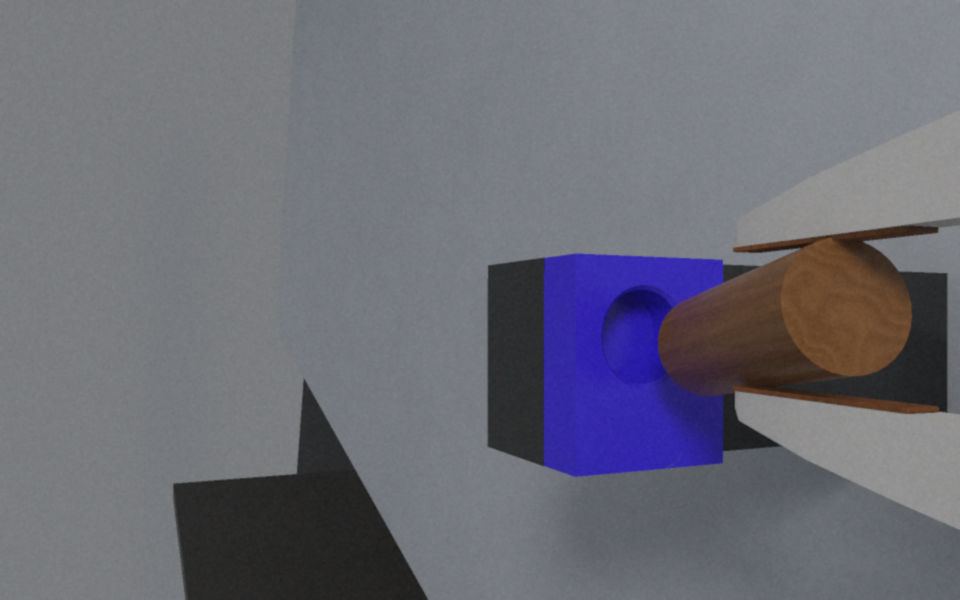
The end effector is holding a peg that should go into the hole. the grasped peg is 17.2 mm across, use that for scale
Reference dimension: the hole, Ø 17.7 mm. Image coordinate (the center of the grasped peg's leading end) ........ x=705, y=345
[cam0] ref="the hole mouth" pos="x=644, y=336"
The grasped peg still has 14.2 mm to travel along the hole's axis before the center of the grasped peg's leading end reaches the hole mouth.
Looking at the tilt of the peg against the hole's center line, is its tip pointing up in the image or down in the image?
down
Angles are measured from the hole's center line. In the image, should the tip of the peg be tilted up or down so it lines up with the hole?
up
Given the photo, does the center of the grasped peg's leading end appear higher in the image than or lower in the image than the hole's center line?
lower
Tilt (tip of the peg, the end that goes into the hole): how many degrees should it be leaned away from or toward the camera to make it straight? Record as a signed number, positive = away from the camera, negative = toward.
-16°
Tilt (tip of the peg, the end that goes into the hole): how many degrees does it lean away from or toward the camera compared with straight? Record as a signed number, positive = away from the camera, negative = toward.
16°
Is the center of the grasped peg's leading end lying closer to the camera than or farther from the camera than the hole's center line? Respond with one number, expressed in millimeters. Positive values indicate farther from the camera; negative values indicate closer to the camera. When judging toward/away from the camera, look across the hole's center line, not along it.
2
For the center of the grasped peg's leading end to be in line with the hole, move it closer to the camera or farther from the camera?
closer
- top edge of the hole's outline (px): x=646, y=289
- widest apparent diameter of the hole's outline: 95 px
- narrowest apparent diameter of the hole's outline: 78 px
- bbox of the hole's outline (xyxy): [605, 289, 682, 384]
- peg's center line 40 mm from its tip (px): x=846, y=305
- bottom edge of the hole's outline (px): x=643, y=384
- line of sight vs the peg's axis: 26 deg
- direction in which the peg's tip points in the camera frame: [-0.14, 0.16, 0.98]
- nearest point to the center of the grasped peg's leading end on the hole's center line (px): x=695, y=338
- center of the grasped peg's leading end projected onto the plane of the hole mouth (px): x=654, y=343
